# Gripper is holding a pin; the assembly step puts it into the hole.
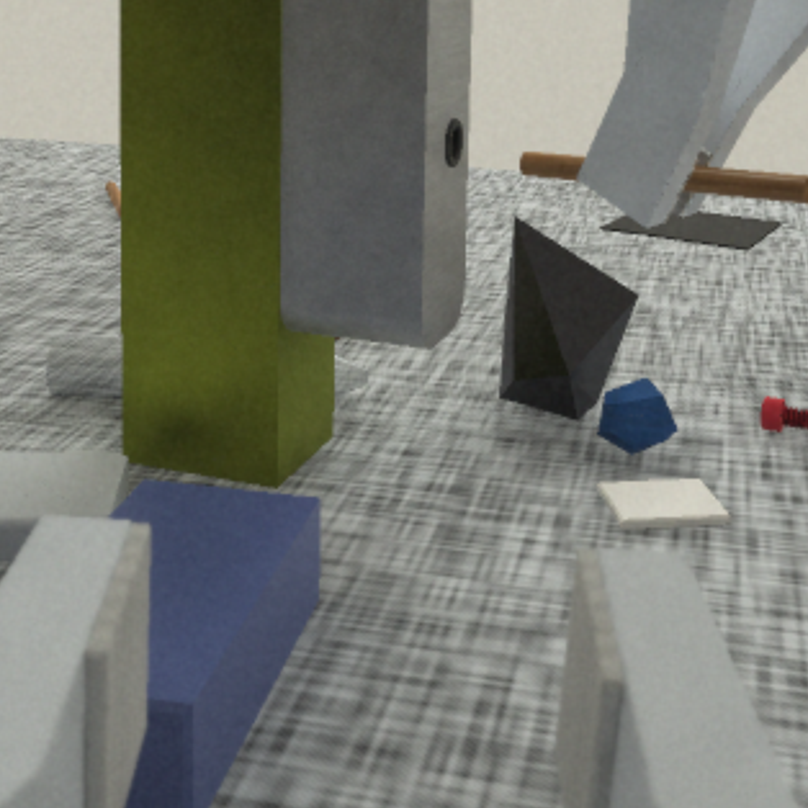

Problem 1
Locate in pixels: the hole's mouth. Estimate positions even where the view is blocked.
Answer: (456, 143)
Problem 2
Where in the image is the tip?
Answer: (526, 163)
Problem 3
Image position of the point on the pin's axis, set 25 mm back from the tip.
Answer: (618, 172)
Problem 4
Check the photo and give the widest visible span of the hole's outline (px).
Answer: 30
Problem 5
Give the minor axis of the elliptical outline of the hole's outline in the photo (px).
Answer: 9
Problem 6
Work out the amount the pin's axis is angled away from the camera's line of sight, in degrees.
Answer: 57
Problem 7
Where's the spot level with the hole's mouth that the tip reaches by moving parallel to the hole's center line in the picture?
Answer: (442, 156)
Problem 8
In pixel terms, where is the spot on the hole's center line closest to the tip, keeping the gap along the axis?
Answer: (537, 149)
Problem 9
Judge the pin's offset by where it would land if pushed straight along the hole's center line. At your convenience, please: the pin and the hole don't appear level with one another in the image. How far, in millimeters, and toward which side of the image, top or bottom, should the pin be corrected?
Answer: Toward the top, 3.6 mm
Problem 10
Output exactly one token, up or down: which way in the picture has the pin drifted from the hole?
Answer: down
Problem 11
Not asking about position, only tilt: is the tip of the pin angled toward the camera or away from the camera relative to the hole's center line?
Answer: away
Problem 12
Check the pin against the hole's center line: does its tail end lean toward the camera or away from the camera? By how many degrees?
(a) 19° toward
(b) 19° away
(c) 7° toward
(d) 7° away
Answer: a
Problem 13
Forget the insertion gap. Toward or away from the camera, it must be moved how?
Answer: Away from the camera
